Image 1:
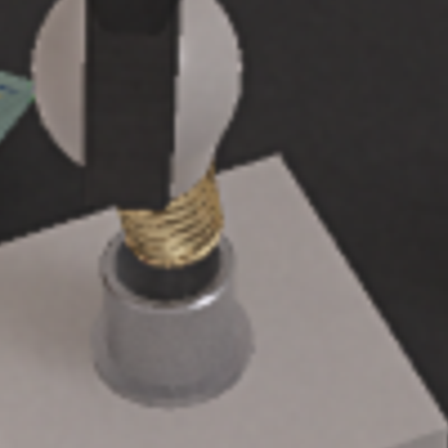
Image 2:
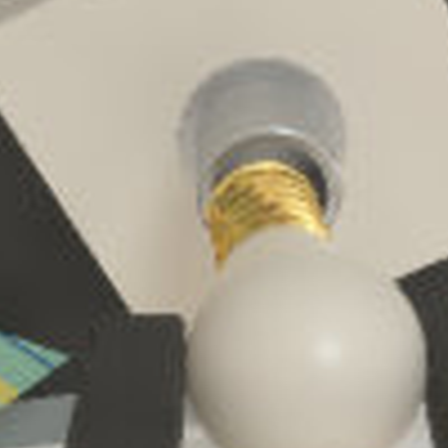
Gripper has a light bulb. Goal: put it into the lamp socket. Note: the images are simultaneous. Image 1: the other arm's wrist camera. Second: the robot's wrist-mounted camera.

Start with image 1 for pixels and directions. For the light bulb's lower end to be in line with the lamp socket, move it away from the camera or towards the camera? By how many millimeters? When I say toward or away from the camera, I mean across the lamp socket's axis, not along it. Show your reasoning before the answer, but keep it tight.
Image 1: leading end at (175, 229), lamp socket at (167, 261)
Image 2: leading end at (260, 206), lamp socket at (270, 197)
Let g be the gap along the axis, d the offset away from image 1's camera, and s the offset to the right in image 1
s ≈ 1.1 mm
In image 1 it looks 3.6 mm out along the axis: 0.7 g + 0.71 d = 3.6
In image 2 it looks -1.1 mm across the axis (right is positive): -1.0 d + 0.03 s = -1.1
Solving: g = 4.0 mm, d = 1.1 mm
So: 1.1 mm towards
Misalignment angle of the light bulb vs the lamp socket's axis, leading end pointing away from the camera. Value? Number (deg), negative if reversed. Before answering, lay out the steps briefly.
If it were straight, the light bulb would be seen about 45° from end-on
It's seen about 41° from end-on
Its back end leans 45 - 41 = 4° towards the camera, so its leading end points away from the camera
So: 4
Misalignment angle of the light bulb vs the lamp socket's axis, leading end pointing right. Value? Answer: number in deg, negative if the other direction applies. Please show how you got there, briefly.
Leading end at (175, 229)
10 mm back along its center line: (160, 172)
If it were straight, that would be at (172, 165)
The difference has a component of 11.5 px left
At about 8.86 px/mm, that's 11.5 / 8.86 = 1.3 mm
Its back end leans asin(1.3 / 10) = 7° that way, so its leading end points right
So: 7
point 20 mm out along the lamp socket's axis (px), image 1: (160, 131)
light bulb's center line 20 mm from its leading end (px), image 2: (294, 327)
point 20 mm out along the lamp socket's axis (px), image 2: (283, 294)
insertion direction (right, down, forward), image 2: [-0.06, -0.60, 0.80]
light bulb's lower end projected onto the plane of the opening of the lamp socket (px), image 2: (258, 189)
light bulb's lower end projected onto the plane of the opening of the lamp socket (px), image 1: (176, 253)
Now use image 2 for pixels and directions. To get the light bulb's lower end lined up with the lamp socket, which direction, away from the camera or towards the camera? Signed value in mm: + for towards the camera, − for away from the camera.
-1.1
